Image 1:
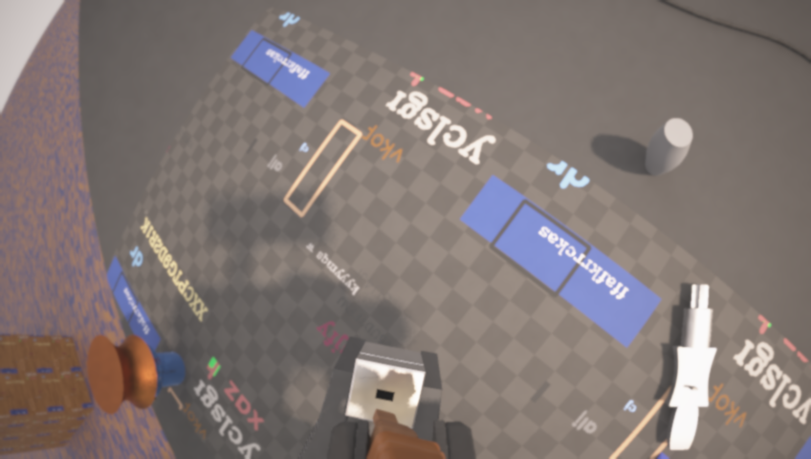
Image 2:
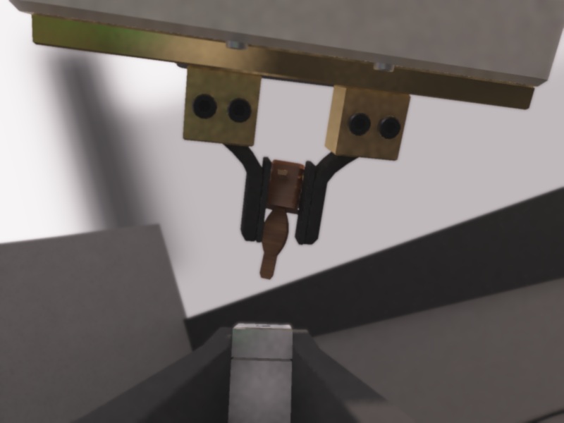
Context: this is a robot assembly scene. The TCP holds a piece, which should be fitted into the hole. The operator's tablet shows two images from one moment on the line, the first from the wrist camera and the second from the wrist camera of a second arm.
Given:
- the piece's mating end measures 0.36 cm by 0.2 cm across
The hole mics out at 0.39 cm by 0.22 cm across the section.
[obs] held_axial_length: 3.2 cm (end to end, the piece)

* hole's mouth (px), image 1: (384, 395)
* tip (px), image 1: (382, 413)
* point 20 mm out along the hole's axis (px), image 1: (380, 429)
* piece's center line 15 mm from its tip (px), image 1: (395, 449)
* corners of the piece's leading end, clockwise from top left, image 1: (377, 408), (390, 412), (387, 418), (375, 414)
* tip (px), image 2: (265, 279)
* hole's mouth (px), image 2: (263, 325)
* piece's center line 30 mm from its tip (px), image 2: (288, 172)
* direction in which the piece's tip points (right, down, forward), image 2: [-0.21, 0.96, -0.17]
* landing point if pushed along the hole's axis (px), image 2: (263, 325)
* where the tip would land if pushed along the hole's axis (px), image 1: (385, 394)

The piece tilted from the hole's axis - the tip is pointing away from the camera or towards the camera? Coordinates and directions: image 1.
towards

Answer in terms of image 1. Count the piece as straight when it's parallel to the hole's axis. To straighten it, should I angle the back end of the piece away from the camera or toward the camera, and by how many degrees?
Toward the camera, 2 degrees

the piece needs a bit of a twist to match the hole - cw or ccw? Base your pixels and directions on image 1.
ccw

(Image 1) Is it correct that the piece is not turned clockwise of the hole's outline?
No

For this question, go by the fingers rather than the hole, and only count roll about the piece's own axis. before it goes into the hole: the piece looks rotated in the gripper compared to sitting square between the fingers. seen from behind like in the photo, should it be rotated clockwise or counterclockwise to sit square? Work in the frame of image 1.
counterclockwise

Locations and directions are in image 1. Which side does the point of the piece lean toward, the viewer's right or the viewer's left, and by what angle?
The viewer's left, 10°

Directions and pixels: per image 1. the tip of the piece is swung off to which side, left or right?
left
